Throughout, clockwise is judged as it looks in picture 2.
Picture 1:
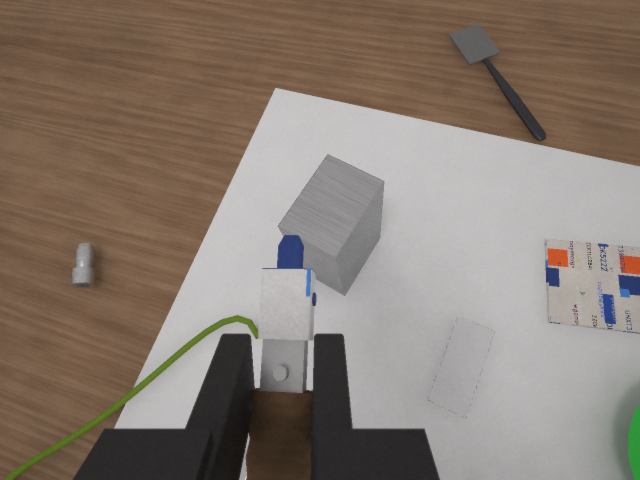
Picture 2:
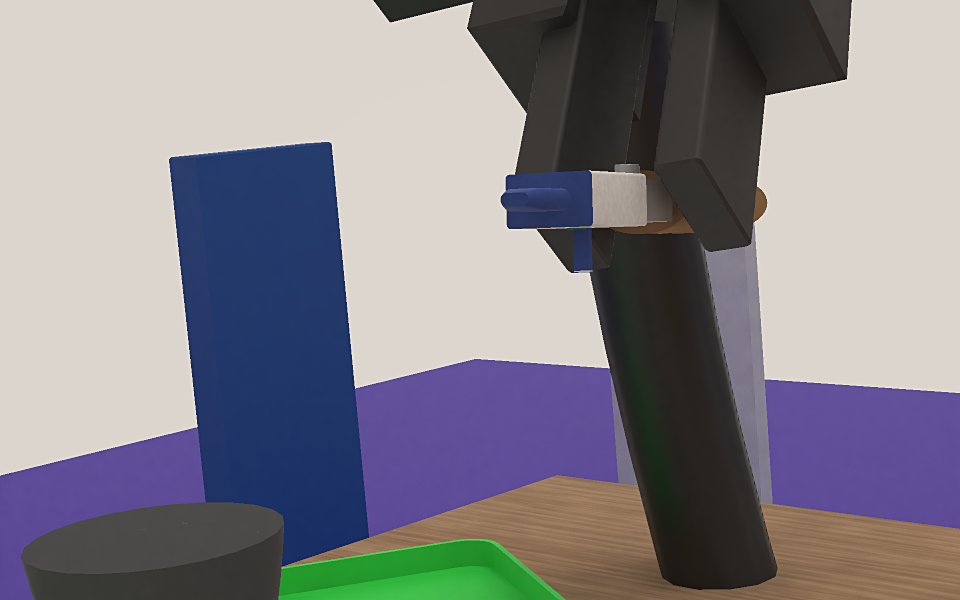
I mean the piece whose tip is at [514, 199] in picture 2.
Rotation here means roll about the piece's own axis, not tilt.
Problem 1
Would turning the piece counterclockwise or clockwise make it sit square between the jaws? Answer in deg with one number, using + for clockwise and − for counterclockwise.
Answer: -6.9
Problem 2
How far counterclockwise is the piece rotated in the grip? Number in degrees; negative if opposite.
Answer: -6.9
